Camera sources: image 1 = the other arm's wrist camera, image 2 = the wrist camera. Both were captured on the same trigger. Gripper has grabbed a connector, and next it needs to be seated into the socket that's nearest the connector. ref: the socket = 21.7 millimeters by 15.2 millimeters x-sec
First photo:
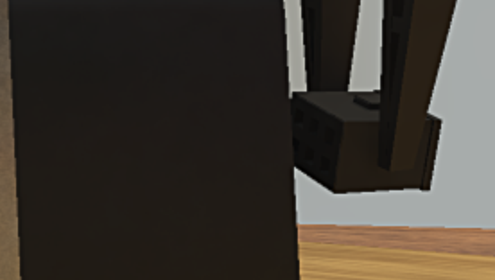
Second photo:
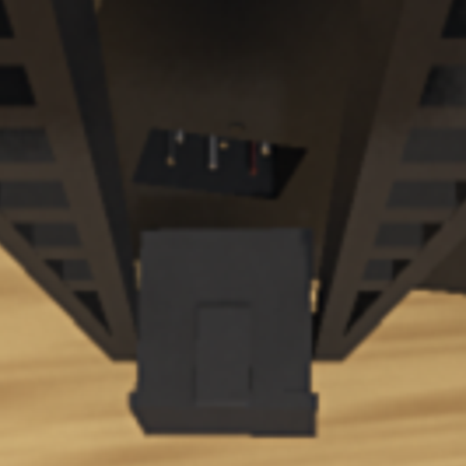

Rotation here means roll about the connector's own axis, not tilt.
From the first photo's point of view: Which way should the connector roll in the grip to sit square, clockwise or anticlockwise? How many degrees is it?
Anticlockwise, 4°
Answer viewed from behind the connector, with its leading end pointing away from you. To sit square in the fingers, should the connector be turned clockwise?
Yes
